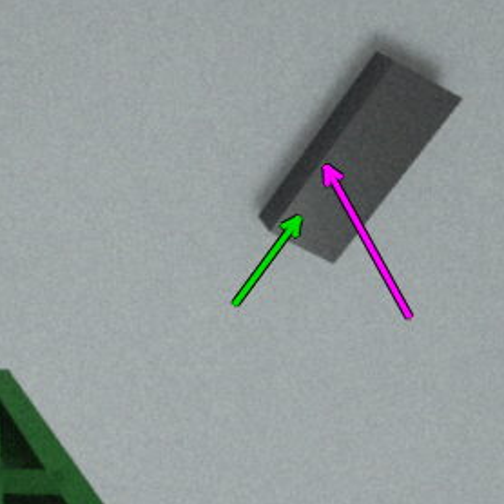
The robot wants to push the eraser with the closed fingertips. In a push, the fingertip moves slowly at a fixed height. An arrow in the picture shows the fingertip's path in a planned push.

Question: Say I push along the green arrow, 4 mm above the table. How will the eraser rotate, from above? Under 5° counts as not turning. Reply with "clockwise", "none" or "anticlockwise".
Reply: none
